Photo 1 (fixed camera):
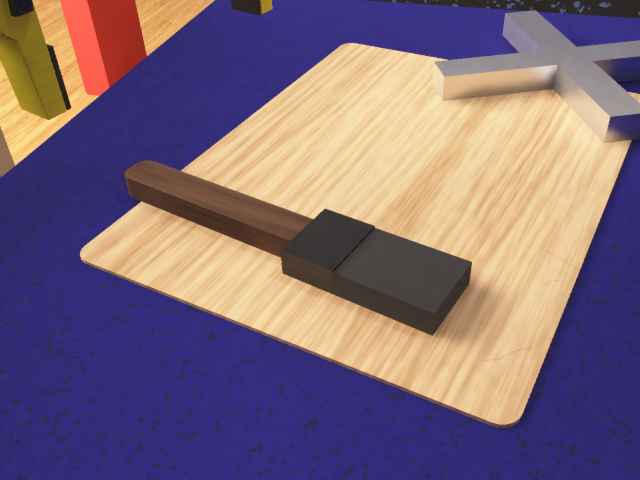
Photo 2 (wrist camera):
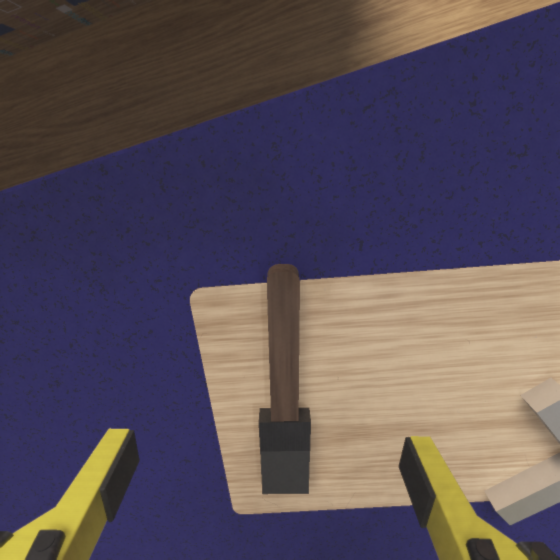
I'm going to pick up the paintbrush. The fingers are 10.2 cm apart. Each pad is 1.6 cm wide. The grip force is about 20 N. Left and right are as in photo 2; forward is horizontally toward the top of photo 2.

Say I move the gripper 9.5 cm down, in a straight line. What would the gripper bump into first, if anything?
The table

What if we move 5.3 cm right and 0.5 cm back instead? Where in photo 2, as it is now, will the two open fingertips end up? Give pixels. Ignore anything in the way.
(274, 454) and (532, 461)

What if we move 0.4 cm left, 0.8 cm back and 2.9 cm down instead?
(155, 406) and (369, 411)

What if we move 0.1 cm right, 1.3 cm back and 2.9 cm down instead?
(167, 413) and (378, 419)

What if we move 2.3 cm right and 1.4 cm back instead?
(200, 469) and (452, 475)

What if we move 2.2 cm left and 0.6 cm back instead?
(82, 455) and (342, 461)

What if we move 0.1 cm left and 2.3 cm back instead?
(145, 486) and (392, 491)
